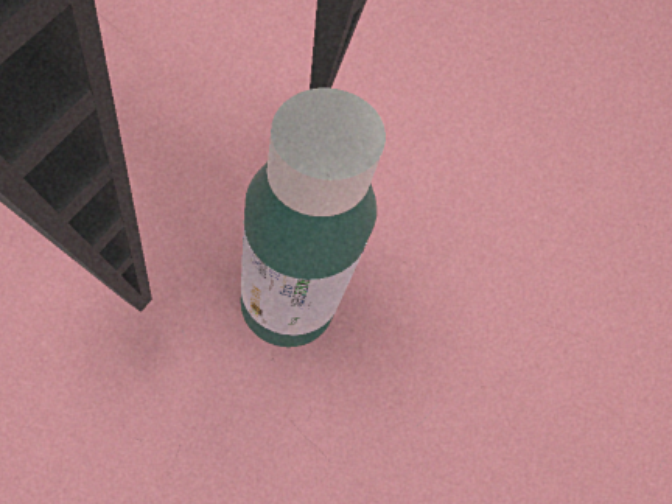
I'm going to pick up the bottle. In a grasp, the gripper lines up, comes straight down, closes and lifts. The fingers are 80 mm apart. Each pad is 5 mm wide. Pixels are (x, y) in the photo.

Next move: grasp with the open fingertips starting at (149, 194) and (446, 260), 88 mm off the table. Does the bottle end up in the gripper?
No.
